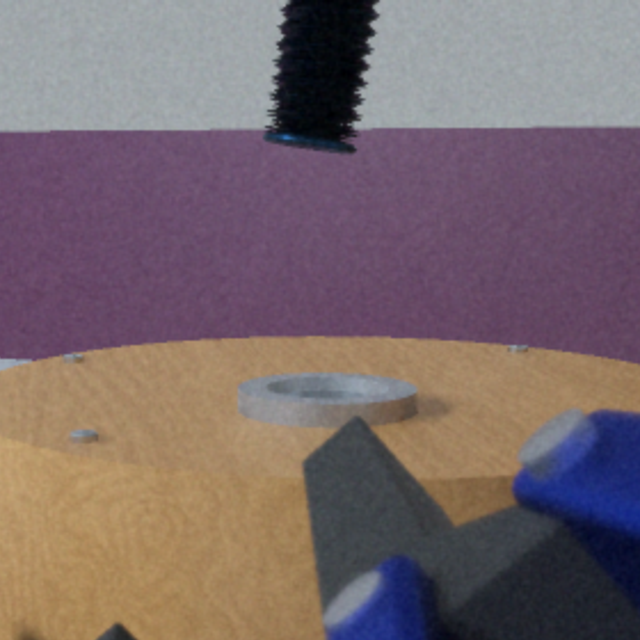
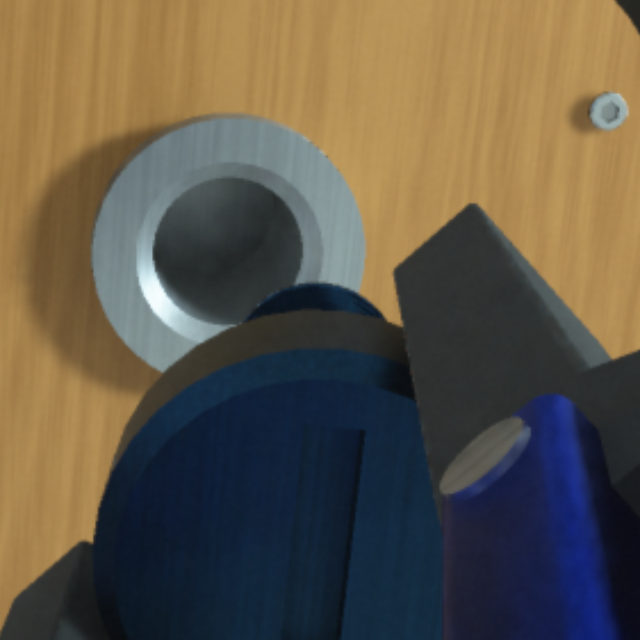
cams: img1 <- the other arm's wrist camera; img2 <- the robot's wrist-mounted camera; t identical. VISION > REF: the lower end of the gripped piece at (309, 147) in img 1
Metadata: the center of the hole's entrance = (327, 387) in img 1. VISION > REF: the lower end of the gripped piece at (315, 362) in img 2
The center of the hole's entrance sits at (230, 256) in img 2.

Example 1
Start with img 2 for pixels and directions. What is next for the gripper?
Swing the gripped piece's tail end 9 degrees right, pivoting on its leading end. Move the gripped piece 4 mm left and 1 mm toward the top of the picture. Then slide it straight in.
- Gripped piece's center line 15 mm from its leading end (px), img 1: (324, 49)
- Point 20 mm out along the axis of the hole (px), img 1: (329, 267)
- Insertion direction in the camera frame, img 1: [0.00, 0.96, 0.30]
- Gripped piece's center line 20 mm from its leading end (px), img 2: (316, 432)
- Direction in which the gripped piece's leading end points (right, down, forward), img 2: [0.02, -0.31, 0.95]
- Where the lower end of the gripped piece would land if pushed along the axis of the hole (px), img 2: (261, 264)
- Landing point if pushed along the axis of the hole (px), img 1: (305, 387)
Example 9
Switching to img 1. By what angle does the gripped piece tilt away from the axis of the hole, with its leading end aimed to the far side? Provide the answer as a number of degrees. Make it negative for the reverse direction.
-3
